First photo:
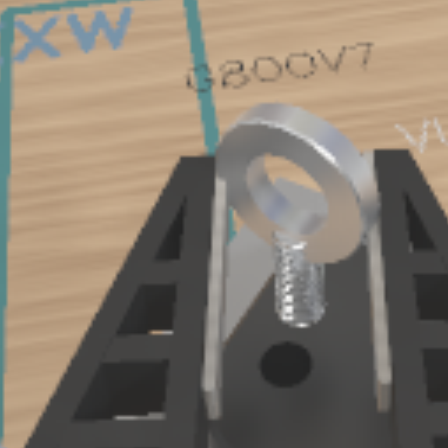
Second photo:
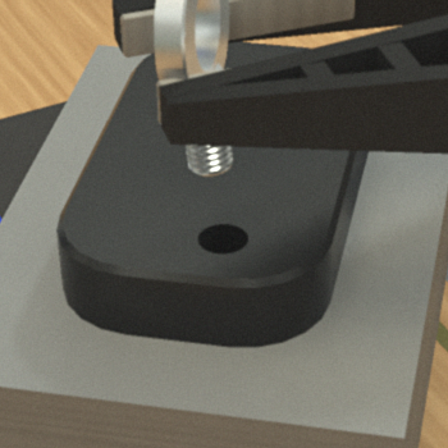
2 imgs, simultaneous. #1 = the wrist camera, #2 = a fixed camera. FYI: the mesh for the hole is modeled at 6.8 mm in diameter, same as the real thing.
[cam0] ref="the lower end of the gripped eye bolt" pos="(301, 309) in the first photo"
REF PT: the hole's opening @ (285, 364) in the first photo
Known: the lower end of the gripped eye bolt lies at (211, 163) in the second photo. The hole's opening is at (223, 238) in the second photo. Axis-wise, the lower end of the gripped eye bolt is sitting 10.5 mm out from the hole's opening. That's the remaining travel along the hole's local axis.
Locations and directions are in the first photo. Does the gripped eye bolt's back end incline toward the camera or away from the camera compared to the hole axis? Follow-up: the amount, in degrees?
Away, 4.6°

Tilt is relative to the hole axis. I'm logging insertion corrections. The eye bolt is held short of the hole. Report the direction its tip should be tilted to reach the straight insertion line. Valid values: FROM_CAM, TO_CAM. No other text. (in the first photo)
FROM_CAM

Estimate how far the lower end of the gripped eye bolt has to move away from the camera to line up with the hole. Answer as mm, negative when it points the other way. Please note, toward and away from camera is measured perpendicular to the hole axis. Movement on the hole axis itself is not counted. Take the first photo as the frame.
-0.6

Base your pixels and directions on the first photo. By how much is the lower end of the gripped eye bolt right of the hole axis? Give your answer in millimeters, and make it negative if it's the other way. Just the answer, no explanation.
+2.3

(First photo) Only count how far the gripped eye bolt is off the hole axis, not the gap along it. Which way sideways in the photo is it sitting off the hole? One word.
right

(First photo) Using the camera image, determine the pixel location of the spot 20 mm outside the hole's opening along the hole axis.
(279, 265)

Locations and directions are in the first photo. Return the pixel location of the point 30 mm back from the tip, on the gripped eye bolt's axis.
(292, 119)

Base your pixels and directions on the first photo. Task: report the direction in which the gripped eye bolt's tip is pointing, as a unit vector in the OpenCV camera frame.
[0.00, 0.80, 0.60]

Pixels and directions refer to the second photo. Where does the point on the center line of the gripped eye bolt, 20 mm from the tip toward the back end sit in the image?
(194, 28)

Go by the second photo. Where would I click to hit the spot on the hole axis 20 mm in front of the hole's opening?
(219, 108)

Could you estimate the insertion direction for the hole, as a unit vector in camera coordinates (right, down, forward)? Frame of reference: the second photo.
[0.02, 0.78, 0.62]

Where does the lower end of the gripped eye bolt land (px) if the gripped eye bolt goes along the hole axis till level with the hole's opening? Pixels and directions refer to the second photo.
(213, 230)

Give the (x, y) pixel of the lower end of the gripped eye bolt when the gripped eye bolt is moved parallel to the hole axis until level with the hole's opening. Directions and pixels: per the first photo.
(303, 359)

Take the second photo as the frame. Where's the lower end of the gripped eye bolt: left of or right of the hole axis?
Left

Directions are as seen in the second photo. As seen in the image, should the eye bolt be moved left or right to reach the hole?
Right

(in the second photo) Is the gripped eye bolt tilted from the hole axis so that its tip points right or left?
Right

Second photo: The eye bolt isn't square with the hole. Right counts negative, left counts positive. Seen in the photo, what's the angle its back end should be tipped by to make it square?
-4.4°
